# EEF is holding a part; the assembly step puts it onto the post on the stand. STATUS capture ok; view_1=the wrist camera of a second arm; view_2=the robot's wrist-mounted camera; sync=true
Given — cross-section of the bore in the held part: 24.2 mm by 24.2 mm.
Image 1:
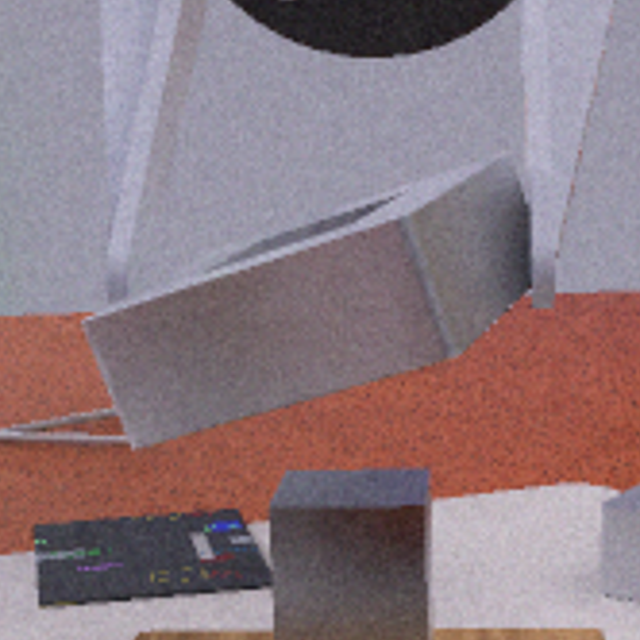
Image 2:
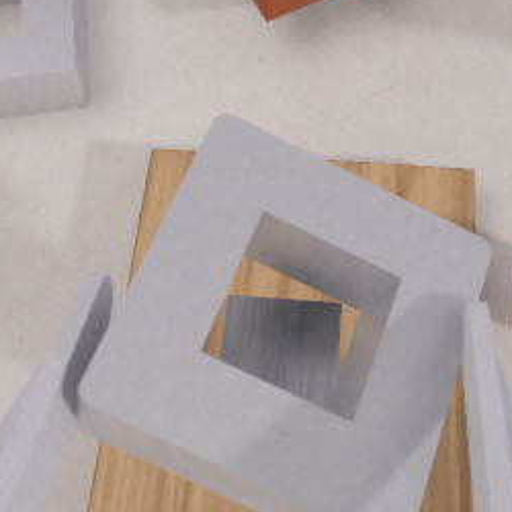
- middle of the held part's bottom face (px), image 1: [349, 356]
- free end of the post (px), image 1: [352, 487]
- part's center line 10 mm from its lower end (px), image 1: [325, 290]
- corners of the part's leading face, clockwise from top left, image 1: [125, 453], [264, 356], [552, 269], [460, 357]
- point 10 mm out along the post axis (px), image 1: [350, 419]
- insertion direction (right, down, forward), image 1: [0.03, 0.95, 0.30]
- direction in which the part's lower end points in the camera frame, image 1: [0.33, 0.90, 0.27]
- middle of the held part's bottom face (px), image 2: [273, 344]
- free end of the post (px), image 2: [279, 355]
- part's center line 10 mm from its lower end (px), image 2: [290, 328]
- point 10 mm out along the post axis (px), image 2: [276, 339]
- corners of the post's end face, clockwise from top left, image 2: [227, 294], [342, 302], [334, 420], [212, 410]
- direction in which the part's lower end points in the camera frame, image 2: [-0.30, 0.43, 0.85]
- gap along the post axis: 18.3 mm
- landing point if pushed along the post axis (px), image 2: [278, 373]
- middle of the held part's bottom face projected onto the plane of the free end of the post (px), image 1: [353, 481]
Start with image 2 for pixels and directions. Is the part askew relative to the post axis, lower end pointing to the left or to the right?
left
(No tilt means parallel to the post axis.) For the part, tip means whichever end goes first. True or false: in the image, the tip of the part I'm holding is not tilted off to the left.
False
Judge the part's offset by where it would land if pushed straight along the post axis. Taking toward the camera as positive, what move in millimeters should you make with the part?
-3.3 mm
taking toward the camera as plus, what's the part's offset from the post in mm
+3.3 mm
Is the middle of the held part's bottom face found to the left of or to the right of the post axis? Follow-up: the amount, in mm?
left, 0.7 mm
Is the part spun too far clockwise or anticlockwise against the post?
clockwise
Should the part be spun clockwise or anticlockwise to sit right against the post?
anticlockwise
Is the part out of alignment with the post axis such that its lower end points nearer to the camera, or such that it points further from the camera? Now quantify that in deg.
further, 4 degrees
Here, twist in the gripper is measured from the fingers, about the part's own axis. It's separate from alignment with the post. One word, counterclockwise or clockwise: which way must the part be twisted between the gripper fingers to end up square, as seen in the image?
counterclockwise
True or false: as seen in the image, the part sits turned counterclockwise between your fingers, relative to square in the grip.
False
